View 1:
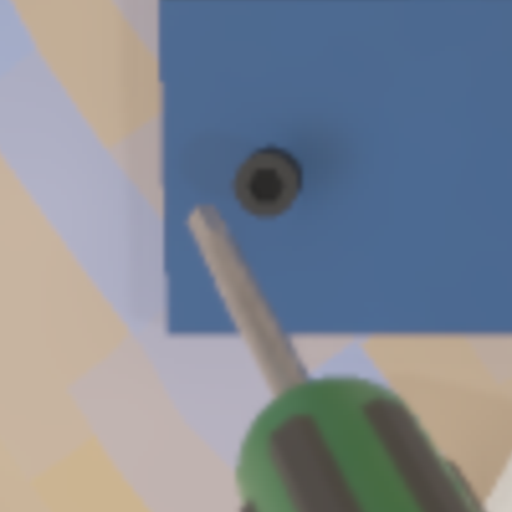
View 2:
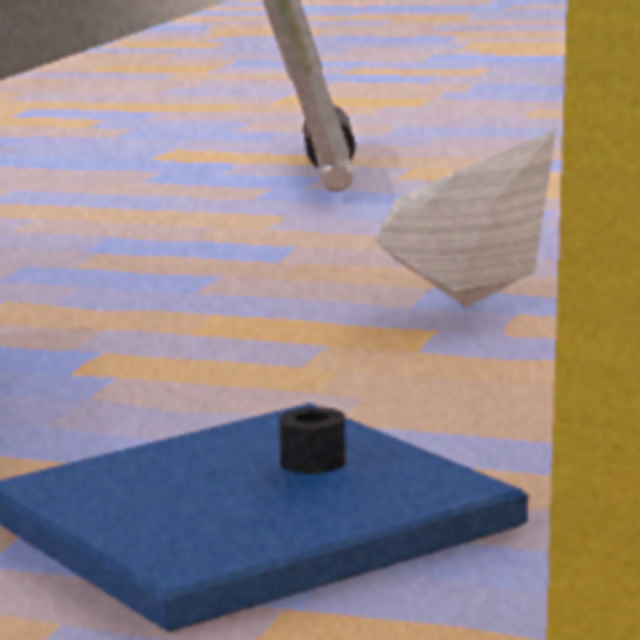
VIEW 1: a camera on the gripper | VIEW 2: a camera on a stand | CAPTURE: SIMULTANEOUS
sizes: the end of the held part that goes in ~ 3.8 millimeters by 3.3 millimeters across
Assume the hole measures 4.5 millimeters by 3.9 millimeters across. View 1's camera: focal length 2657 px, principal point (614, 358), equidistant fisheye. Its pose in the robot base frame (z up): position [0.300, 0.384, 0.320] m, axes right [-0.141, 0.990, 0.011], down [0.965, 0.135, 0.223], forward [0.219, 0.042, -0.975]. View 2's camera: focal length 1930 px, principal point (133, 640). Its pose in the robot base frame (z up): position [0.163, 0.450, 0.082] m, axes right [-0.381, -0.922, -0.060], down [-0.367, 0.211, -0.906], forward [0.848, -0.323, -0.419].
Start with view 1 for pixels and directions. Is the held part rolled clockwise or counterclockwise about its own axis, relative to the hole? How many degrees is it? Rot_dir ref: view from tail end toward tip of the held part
Can't tell exactly from this view: somewhere between 14° clockwise and 16° counterclockwise. A closer look or another angle would help.
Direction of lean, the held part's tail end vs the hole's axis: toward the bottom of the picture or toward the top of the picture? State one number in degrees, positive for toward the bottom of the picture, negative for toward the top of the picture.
7
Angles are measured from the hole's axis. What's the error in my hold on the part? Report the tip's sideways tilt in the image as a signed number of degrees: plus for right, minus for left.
-16°
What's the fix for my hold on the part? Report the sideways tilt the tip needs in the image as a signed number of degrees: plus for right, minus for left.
16°
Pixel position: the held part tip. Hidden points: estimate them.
(205, 219)
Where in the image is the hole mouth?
(265, 185)
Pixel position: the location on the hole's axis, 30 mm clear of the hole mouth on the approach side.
(233, 230)
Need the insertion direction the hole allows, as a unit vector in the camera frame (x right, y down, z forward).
[-0.01, -0.22, 0.97]
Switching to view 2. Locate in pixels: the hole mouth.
(312, 417)
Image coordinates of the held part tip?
(335, 160)
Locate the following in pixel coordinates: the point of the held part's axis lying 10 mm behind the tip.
(306, 73)
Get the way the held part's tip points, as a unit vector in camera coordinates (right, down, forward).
[0.36, 0.83, 0.42]
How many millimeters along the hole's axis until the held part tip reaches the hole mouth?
29 mm
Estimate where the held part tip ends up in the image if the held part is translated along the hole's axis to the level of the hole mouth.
(339, 413)
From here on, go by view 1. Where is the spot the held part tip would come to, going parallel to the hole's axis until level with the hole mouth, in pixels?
(239, 177)
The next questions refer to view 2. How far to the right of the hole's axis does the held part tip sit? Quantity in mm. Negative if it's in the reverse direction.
3
